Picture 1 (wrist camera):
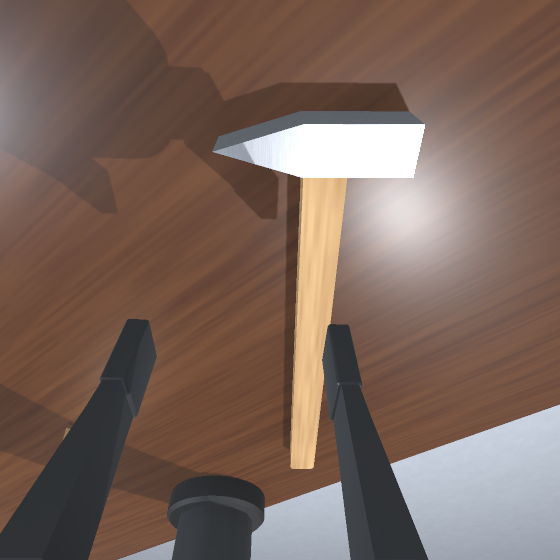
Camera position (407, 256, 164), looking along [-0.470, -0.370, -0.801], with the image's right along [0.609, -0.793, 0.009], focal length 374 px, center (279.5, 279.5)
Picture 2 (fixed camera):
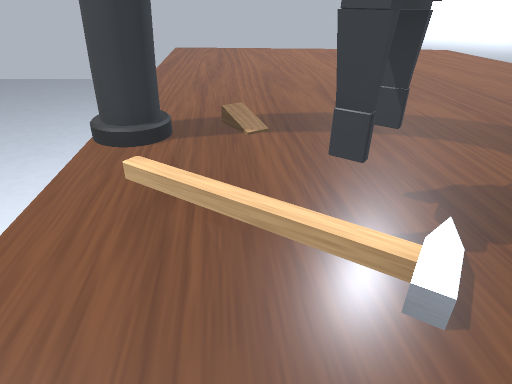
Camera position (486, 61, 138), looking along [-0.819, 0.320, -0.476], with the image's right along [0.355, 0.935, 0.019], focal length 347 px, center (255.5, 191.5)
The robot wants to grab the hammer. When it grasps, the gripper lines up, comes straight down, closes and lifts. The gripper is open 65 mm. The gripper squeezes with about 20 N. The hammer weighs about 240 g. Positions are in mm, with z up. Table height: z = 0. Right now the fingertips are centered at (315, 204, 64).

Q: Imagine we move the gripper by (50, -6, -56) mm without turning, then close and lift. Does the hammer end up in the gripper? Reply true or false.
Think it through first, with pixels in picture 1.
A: Open fingertips: (250, 190) and (395, 195)
Their height above the table: 8 mm
Way in: clear.
The fingers overlap it by 7 mm from their tips.
Width at the pads: 18 mm
Once gripped, the pads press on it head-on.
Weight: about 240 g
Center of mass: (327, 194), 2 mm horizontally from the middle of where it's gripped
The pads can hold that.
Answer: true

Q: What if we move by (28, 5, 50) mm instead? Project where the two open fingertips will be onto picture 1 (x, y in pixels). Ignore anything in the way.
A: (130, 419) and (408, 424)

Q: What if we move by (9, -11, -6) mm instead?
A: (195, 327) and (360, 331)

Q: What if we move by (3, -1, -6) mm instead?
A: (164, 323) and (331, 327)

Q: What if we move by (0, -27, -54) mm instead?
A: (228, 285) and (352, 289)

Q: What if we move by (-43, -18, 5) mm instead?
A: (143, 420) and (291, 422)

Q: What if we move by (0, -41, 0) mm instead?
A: (243, 380) and (396, 383)

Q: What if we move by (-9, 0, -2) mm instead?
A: (144, 347) and (309, 351)
